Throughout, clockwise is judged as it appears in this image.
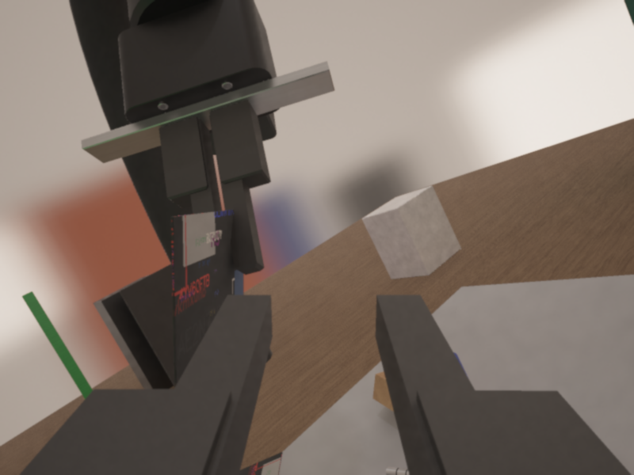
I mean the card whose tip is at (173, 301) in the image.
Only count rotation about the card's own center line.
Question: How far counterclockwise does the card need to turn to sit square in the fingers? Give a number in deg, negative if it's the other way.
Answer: 17
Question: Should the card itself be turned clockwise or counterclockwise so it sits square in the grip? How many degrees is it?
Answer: counterclockwise, 17 deg
